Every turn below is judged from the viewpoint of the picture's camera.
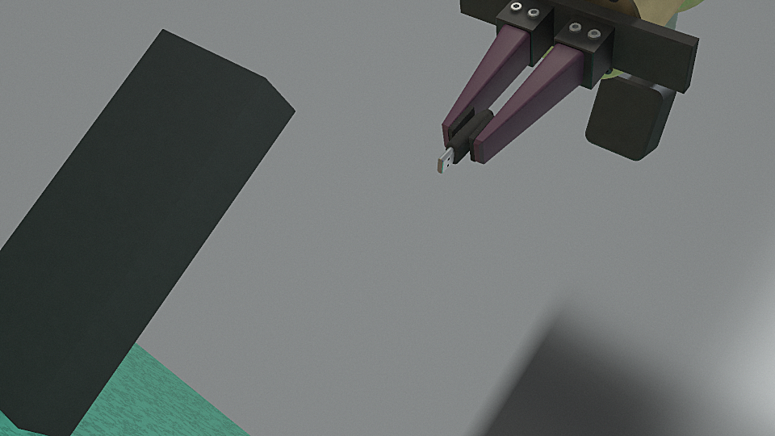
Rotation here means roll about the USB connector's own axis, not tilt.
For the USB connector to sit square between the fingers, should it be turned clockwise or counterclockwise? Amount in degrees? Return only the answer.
9 degrees counterclockwise
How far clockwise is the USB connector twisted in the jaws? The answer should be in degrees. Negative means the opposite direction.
9
